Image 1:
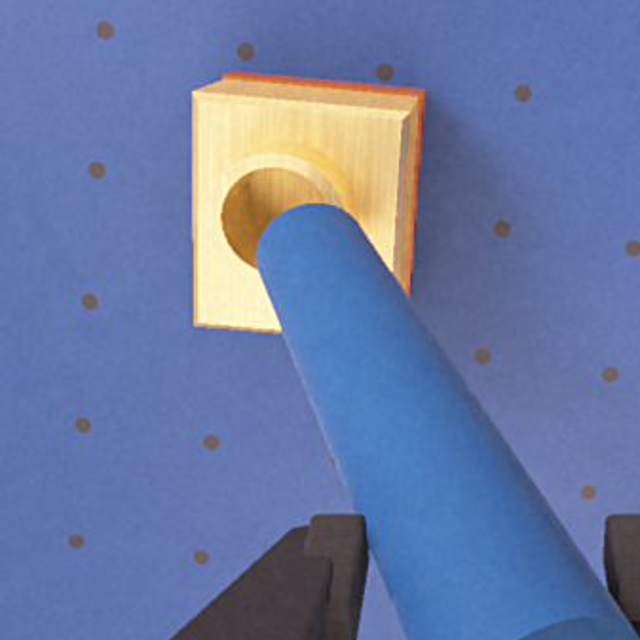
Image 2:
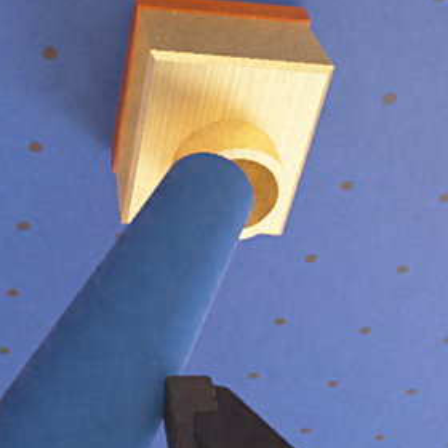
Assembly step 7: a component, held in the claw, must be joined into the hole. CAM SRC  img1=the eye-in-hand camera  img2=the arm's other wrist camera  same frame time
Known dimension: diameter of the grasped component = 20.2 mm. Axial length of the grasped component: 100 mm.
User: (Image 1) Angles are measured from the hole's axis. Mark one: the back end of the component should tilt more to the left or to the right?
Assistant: left
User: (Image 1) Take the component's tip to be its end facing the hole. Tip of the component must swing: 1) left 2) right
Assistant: 2
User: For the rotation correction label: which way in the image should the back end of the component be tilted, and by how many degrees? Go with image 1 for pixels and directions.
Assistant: Left, 22°
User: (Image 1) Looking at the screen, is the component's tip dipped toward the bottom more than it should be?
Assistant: No
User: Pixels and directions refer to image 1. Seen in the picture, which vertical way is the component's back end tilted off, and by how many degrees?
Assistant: Down, 10°
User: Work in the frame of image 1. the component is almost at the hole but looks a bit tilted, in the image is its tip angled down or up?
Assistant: its tip is angled up.
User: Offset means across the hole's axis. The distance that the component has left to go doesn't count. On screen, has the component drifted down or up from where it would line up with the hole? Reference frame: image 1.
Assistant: Down
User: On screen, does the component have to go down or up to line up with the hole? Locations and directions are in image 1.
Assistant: Up
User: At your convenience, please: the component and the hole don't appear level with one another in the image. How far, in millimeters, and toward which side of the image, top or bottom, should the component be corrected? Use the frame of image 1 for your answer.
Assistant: Toward the top, 4.6 mm
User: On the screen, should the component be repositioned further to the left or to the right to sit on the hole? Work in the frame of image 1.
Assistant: It should be repositioned further to the left.
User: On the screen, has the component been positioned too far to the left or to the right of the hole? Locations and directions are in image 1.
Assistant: It has been positioned too far to the right.
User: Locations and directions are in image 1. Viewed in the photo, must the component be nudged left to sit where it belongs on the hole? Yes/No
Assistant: Yes
